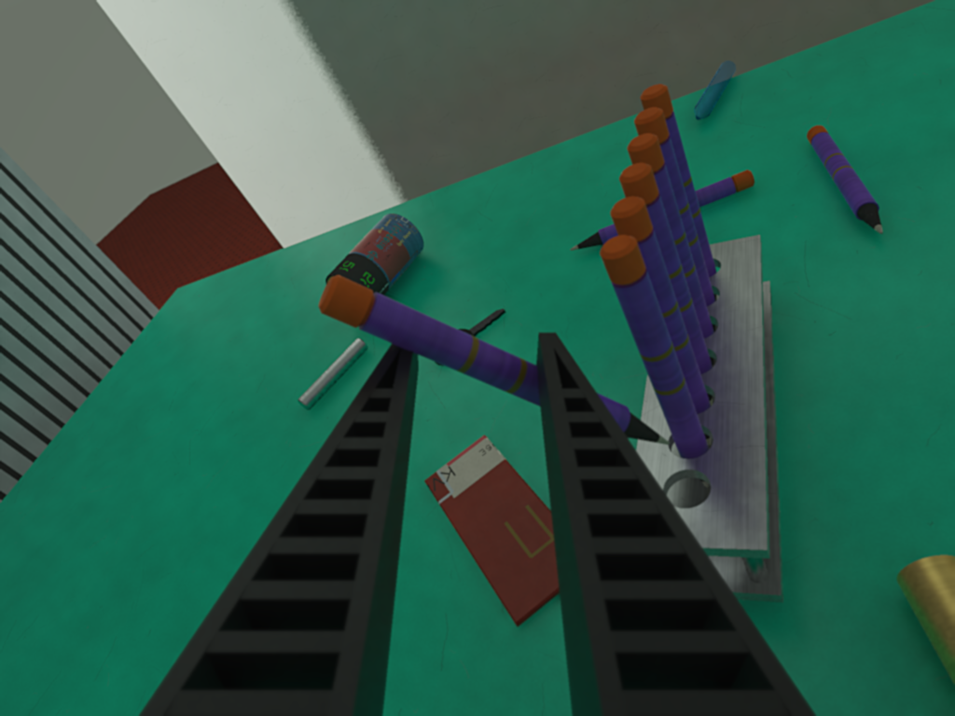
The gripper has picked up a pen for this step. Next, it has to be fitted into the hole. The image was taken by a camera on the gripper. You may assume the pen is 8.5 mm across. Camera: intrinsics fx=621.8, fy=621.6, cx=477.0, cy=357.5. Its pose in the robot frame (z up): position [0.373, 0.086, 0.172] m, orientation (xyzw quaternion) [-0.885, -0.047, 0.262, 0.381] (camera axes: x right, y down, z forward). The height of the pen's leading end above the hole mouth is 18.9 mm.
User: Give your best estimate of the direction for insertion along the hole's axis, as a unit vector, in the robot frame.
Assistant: [0.00, 0.00, -1.00]

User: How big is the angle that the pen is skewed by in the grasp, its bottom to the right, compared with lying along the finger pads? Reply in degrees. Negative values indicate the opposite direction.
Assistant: 58

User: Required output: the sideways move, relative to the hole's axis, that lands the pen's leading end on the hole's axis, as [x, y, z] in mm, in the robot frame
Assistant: [0.3, -0.7, 0.0]

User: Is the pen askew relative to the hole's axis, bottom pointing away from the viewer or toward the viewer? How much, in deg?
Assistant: 1° away

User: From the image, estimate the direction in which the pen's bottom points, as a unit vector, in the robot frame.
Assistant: [0.50, 0.22, -0.84]

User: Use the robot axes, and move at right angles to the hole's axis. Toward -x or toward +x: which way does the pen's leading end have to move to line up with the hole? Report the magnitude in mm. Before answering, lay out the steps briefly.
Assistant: Move to the right ≈ 0.0 mm, along [0.93, 0.37, 0.00]
Move away from the viewer ≈ -0.8 mm, along [-0.37, 0.93, 0.00]
x: 0.0 × 0.93 + -0.8 × -0.37 = 0.3 mm
=> 0.3 mm +x

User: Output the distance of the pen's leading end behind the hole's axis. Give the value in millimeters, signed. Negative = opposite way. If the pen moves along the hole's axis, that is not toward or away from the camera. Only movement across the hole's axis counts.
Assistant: 0.8

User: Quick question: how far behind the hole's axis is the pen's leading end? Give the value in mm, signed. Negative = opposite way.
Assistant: 0.8
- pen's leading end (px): [668, 443]
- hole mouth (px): [686, 488]
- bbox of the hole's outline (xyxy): [663, 469, 710, 508]
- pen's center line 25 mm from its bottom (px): [591, 409]
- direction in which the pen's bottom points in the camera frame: [0.85, 0.37, 0.37]
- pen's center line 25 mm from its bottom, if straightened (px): [641, 376]
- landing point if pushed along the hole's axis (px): [685, 486]
